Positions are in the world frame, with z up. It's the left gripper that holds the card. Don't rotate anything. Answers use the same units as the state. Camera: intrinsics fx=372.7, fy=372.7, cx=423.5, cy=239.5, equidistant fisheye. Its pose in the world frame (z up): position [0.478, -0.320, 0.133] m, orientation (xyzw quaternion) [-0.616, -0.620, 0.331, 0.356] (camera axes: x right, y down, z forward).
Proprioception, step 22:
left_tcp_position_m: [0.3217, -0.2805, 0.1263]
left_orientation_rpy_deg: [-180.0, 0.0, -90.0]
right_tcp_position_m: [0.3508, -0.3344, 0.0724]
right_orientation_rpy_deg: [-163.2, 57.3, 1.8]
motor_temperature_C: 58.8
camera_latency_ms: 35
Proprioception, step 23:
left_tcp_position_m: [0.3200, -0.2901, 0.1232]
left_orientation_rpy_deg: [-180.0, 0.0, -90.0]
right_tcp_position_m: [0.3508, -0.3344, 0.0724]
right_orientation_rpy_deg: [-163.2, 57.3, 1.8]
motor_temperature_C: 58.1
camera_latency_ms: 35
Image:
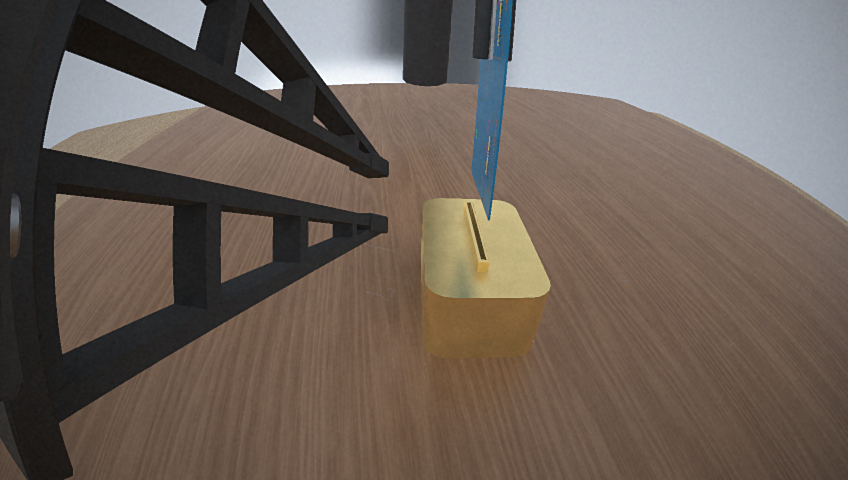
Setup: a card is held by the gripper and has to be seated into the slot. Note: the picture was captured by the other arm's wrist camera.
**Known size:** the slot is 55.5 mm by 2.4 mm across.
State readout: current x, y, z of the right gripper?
[0.3508, -0.3344, 0.0724]
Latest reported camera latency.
35 ms
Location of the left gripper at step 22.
[0.3217, -0.2805, 0.1263]
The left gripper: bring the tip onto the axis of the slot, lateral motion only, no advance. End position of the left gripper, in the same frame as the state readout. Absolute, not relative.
[0.3200, -0.2901, 0.1232]
